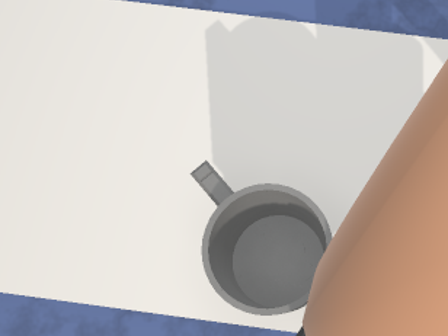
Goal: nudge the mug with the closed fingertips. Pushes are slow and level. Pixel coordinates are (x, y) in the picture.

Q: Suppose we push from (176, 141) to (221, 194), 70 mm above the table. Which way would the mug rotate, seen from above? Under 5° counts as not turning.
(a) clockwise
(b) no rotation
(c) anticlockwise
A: b
